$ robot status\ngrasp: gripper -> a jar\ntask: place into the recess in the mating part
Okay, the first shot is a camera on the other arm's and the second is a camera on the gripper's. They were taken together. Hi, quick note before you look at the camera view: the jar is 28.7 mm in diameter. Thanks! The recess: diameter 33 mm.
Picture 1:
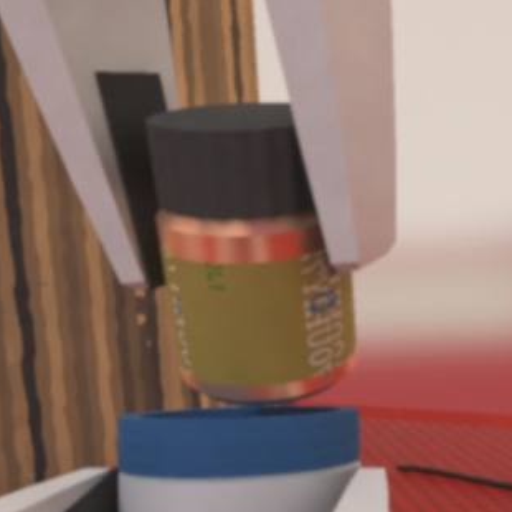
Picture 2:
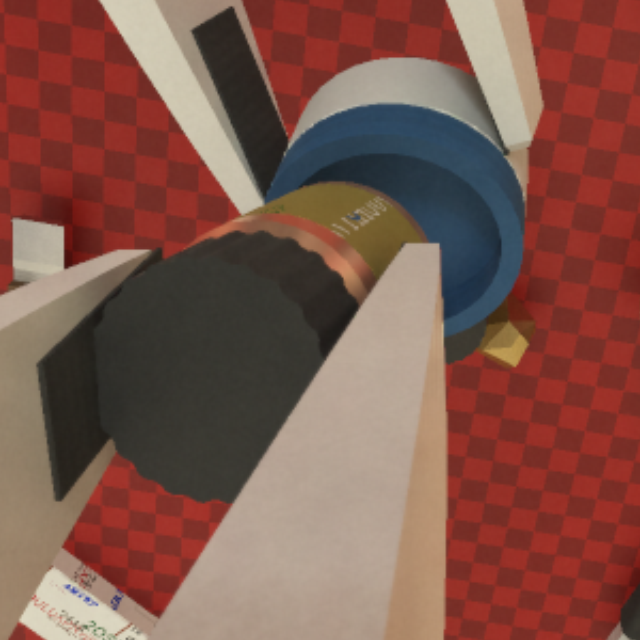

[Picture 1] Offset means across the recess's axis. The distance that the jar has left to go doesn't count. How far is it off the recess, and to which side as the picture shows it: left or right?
5.0 mm to the right
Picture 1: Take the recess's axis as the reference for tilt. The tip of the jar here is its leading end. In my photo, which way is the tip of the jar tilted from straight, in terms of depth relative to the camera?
Away from the camera
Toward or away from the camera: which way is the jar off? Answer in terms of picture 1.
Toward the camera
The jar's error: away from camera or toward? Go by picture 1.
Toward the camera.
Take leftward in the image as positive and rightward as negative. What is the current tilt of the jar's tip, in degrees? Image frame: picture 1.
-5°
